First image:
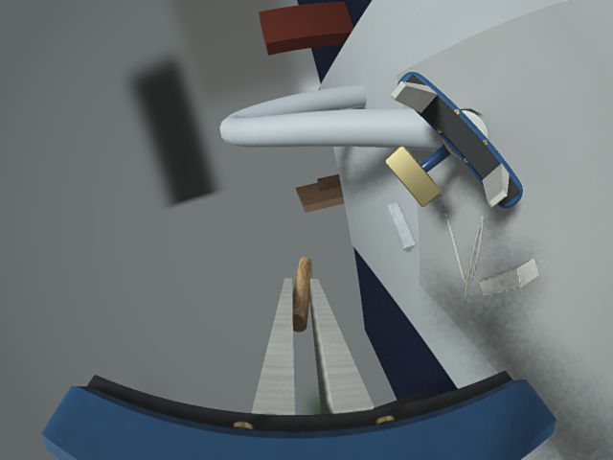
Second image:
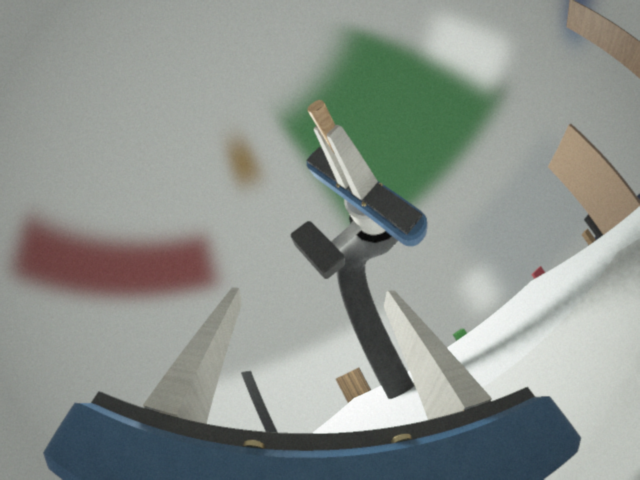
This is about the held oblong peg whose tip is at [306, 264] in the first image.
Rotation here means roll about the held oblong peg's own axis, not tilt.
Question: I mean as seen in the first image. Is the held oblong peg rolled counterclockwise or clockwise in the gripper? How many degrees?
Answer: counterclockwise, 15 degrees
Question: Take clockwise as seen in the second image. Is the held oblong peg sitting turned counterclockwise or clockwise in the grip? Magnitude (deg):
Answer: clockwise, 15 degrees
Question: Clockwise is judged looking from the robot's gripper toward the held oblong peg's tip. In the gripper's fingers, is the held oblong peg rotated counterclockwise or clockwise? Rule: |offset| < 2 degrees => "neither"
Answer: counterclockwise
